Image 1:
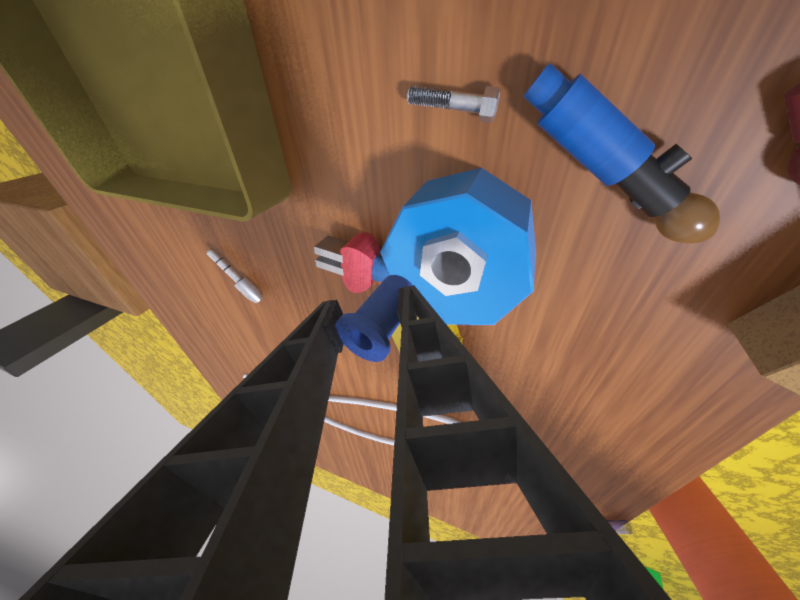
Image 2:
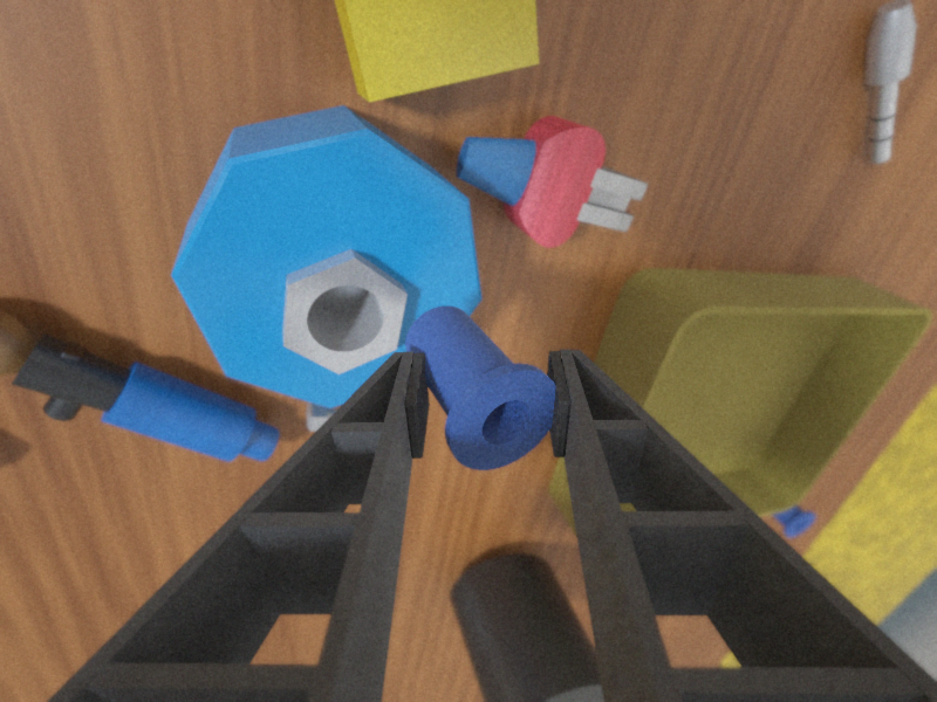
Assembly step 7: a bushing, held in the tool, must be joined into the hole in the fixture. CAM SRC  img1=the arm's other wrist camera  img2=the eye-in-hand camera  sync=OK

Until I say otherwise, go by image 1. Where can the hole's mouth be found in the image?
(450, 268)

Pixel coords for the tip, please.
(399, 290)

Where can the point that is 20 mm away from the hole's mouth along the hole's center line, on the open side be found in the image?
(436, 300)

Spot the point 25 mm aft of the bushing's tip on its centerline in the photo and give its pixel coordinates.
(364, 336)

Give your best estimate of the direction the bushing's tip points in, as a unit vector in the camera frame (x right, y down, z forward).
[0.44, -0.59, 0.68]

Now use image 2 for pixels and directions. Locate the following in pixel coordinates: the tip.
(440, 338)

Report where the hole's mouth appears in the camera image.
(346, 319)

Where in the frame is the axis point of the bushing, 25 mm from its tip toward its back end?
(500, 415)

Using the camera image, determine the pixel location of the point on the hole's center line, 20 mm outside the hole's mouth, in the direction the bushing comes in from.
(362, 372)

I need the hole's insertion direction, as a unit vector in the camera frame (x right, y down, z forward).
[-0.33, -0.53, 0.78]

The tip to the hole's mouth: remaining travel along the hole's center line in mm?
14.9 mm

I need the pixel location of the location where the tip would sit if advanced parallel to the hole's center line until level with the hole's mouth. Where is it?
(420, 304)

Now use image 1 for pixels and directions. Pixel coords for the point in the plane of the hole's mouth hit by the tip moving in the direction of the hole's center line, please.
(412, 269)

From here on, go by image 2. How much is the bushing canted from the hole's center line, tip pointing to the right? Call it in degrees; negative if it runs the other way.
-5
